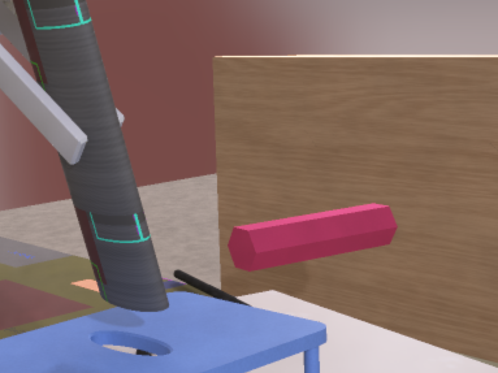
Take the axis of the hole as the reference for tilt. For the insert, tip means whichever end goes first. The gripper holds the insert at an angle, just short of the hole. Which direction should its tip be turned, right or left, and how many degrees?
Left, 12 degrees
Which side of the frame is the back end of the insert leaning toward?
Left
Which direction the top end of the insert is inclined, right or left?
It is inclined to the left.
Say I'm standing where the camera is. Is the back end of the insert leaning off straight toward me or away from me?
Toward
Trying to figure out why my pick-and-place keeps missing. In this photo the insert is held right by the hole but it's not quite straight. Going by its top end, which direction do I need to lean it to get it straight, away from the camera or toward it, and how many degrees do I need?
Away from the camera, 12°
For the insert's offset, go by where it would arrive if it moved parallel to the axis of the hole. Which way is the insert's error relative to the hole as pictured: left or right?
Right
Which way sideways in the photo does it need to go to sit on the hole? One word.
left
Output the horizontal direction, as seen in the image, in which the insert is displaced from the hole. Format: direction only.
right
